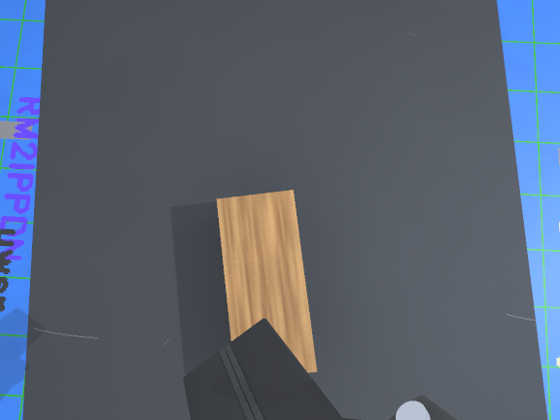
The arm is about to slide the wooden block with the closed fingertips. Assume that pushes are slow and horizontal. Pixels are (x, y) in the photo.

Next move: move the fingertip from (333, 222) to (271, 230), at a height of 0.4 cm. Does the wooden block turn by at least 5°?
Yes.
